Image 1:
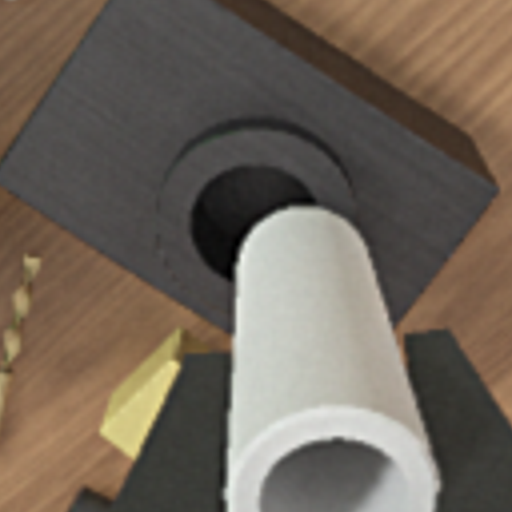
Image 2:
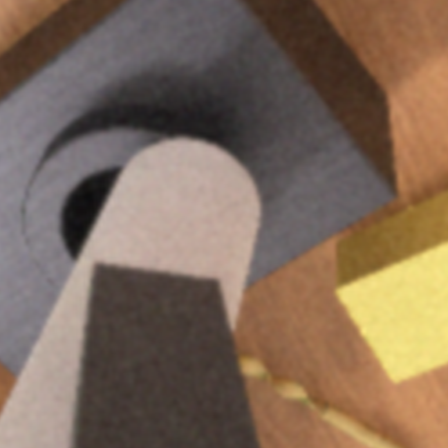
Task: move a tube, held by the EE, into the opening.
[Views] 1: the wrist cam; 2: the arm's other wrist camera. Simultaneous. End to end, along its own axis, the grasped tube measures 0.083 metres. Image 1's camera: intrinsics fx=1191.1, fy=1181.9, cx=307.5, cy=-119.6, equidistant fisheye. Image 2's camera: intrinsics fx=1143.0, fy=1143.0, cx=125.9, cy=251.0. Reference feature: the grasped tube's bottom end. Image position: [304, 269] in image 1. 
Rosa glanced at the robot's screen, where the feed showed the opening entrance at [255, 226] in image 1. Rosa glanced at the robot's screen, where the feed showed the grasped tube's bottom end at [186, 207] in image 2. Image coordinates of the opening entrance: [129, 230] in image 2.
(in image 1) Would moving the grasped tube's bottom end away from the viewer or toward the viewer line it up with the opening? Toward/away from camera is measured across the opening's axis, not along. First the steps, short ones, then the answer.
Image 1: tip at [304, 269], opening at [255, 226]
Image 2: tip at [186, 207], opening at [129, 230]
Let g be the gap along the axis, d the offset away from image 1's camera, and s the offset to the right in image 1
s ≈ 8.5 mm
In image 1 it looks 6.5 mm out along the axis: 0.33 g + 0.94 d - 0.06 s = 6.5
In image 2 it looks -5.7 mm out along the axis: 0.53 g + 0.06 d - 0.85 s = -5.7
Solving: g = 2.1 mm, d = 6.7 mm
Answer: toward
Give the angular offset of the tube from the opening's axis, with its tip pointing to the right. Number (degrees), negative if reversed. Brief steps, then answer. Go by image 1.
Tip at [304, 269]
50 mm back along its center line: [318, 381]
If it were straight, that would be at [305, 404]
The difference has a component of 11.4 px to the right
At about 7.76 px/mm, that's 11.4 / 7.76 = 1.5 mm
Its tail end leans asin(1.5 / 50) = 2° that way, so its tip points to the left
Answer: -2
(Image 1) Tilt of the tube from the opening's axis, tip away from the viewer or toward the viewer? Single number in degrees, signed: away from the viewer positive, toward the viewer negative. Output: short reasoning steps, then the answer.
Tip at [304, 269]
50 mm back along its center line: [318, 381]
If it were straight, that would be at [305, 404]
The difference has a component of 22.5 px toward the viewer
At about 6.64 px/mm, that's 22.5 / 6.64 = 3.4 mm
Its tail end leans asin(3.4 / 50) = 4° that way, so its tip points away from the viewer
Answer: 4
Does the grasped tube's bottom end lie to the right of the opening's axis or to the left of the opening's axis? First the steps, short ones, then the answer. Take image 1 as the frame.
Tip at [304, 269], opening at [255, 226]
Gap along the axis ≈ 2.0 mm
Pushed straight in, it lands at [304, 264]
Its miss has a component of 50.0 px to the right
Scale that way ≈ 5.9 px/mm
Offset = 50.0 / 5.9 = 8.5 mm
Answer: right
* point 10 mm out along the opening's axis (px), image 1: [253, 246]
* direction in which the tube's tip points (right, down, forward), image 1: [-0.04, 0.02, 1.00]
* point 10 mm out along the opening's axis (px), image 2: [120, 264]
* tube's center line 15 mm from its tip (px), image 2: [169, 254]
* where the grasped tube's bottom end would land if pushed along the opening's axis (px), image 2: [188, 200]
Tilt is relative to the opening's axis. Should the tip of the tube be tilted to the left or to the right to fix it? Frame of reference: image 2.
The tip should be tilted to the left.
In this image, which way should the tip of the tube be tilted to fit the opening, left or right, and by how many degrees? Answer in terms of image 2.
Left, 4 degrees
